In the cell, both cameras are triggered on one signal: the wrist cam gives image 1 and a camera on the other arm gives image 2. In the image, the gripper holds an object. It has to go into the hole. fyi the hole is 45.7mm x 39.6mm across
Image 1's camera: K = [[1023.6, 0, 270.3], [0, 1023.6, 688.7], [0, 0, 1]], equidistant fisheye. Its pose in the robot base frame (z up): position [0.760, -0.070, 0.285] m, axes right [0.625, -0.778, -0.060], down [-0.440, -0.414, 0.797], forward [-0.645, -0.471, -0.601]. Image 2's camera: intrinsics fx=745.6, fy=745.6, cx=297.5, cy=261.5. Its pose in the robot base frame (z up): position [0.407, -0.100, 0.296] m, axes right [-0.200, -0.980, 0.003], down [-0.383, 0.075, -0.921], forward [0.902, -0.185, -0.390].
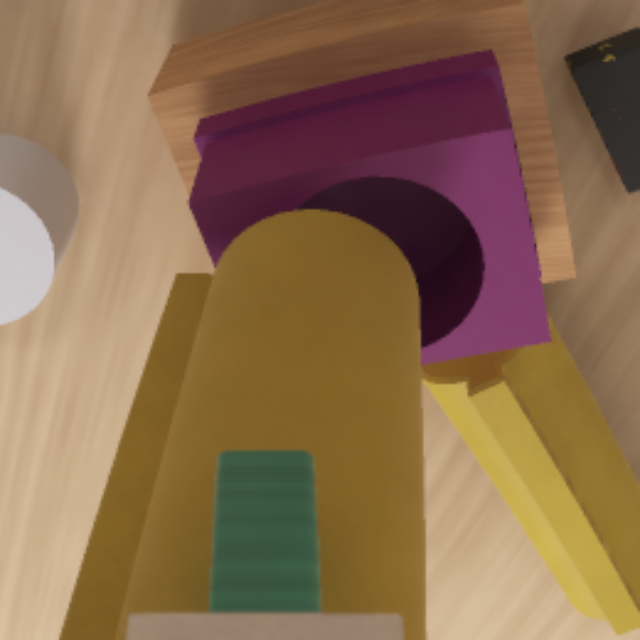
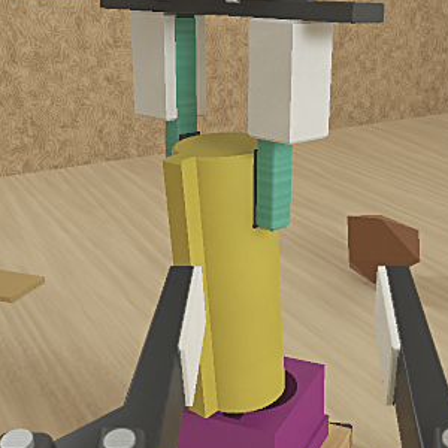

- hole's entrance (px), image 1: (378, 270)
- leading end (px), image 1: (314, 298)
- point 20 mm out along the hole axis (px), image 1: (381, 326)
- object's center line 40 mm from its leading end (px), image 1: (299, 427)
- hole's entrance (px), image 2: (253, 385)
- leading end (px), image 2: (240, 388)
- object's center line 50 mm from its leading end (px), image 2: (233, 284)
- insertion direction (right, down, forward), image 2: [0.00, 0.92, 0.39]
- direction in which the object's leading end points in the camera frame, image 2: [0.03, 0.91, 0.41]
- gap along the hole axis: 6 mm
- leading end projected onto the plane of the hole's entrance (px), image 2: (240, 400)
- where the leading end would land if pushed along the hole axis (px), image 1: (315, 283)
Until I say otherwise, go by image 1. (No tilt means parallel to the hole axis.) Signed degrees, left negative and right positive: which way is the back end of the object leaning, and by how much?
-2°
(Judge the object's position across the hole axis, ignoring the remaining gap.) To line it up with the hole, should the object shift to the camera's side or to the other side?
the camera's side
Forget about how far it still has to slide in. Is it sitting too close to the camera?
No
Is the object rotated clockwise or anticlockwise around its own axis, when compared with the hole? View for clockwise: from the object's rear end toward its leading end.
clockwise
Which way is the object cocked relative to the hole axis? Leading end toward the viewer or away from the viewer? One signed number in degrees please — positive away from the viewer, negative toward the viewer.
1
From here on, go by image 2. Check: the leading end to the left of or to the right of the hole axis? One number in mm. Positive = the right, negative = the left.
-6
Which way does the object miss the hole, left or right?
left
